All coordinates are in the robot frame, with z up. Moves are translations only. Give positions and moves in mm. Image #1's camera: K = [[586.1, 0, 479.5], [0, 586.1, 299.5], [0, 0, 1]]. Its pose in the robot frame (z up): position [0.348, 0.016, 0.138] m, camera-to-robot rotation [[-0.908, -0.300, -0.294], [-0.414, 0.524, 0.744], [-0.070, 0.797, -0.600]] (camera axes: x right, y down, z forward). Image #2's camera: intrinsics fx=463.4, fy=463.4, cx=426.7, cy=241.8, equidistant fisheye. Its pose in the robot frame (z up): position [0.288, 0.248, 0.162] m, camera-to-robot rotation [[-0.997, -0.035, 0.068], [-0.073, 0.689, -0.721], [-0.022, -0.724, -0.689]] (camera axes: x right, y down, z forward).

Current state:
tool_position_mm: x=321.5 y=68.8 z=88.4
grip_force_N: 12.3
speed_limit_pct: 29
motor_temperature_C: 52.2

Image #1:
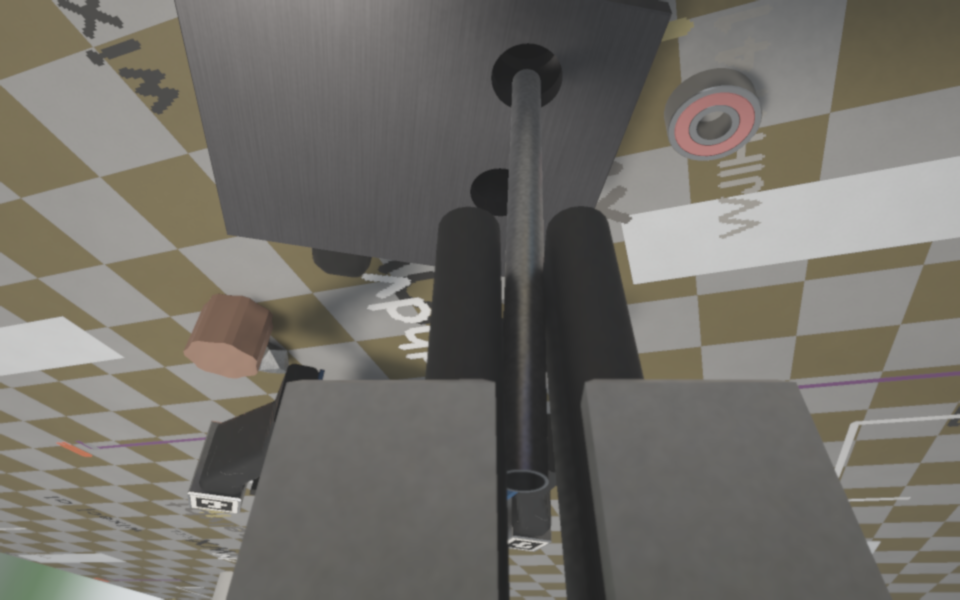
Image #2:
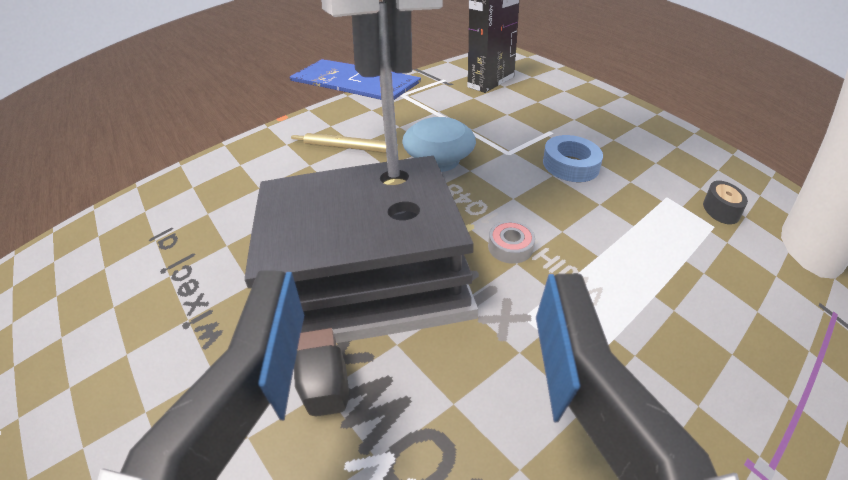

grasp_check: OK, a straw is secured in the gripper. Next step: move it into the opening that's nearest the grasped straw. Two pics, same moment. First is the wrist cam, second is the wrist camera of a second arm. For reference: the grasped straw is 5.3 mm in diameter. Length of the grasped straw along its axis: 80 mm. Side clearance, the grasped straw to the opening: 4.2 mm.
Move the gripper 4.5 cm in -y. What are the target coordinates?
x=321.5 y=23.8 z=88.4
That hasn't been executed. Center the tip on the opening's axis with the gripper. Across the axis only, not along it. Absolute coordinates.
x=321.5 y=68.7 z=88.4
